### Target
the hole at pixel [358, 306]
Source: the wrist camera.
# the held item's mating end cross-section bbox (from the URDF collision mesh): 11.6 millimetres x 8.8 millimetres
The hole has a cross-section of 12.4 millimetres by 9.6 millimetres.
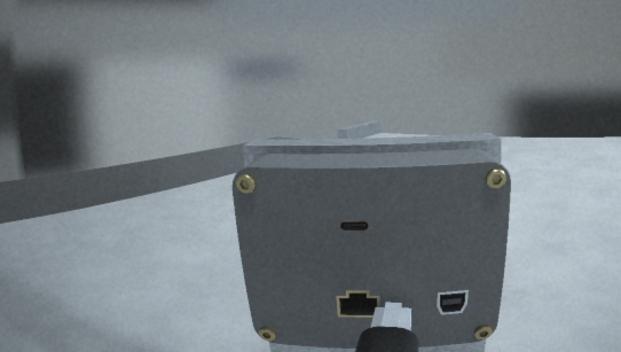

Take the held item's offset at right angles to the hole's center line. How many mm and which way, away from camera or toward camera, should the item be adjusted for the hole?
1 mm toward the camera.

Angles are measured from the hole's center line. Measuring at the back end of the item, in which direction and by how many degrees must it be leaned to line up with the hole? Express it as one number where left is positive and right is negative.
-6°

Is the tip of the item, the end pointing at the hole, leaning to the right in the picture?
Yes

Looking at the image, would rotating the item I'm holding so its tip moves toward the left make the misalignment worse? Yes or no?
No

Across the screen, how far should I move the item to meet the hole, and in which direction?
12 mm to the left

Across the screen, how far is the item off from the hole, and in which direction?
12 mm to the right

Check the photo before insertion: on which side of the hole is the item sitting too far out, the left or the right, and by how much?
The right, 12 mm
